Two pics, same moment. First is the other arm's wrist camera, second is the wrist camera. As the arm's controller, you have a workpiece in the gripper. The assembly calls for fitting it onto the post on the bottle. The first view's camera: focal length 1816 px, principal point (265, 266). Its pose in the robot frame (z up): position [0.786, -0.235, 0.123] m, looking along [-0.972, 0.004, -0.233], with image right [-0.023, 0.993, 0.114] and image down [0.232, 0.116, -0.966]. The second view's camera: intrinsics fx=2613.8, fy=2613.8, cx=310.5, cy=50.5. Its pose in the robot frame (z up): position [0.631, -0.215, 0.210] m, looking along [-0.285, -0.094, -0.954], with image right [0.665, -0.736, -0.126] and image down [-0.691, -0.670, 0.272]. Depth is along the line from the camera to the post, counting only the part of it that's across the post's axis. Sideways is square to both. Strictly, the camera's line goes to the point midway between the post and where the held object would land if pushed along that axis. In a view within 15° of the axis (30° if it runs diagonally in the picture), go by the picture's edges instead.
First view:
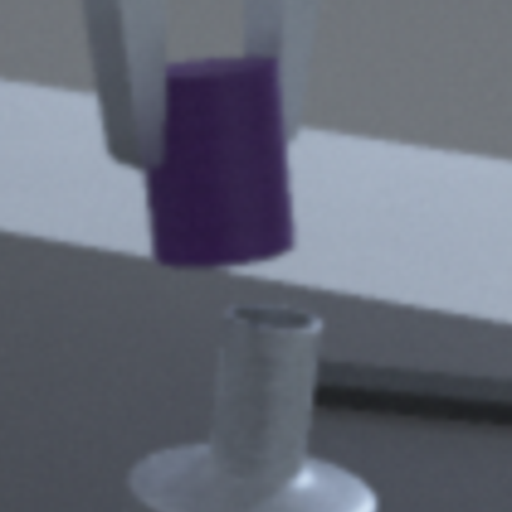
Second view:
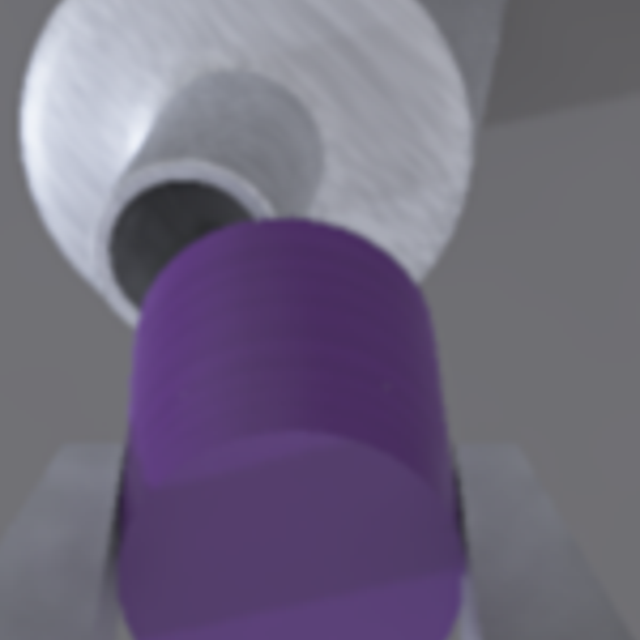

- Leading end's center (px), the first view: (224, 252)
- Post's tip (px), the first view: (273, 317)
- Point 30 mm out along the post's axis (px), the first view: (302, 74)
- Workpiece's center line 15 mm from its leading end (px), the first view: (212, 128)
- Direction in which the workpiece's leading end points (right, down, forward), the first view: [0.09, 0.97, 0.22]
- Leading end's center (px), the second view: (284, 347)
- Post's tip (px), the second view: (187, 255)
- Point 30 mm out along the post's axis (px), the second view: (81, 469)
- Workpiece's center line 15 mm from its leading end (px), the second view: (289, 497)
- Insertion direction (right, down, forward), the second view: [0.13, -0.27, 0.95]
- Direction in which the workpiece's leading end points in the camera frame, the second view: [-0.02, -0.41, 0.91]
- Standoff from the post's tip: 8 mm
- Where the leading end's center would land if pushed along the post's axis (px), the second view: (303, 295)
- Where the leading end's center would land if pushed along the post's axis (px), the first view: (217, 317)

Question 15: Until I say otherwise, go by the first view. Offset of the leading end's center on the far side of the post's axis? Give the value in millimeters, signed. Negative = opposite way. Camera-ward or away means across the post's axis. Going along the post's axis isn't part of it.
-3

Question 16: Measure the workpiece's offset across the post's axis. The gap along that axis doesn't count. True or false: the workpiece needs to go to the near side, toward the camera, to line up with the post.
False

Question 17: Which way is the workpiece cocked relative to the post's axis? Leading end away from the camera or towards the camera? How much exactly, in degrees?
0 degrees

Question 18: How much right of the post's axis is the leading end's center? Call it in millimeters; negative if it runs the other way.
-7

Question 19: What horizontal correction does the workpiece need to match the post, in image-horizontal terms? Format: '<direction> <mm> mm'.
right 7 mm

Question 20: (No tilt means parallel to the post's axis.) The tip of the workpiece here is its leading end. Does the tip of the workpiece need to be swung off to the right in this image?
No.

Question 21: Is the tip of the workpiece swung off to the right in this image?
Yes.

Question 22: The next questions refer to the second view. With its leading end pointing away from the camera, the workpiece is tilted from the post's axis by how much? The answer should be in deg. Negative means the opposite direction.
-4
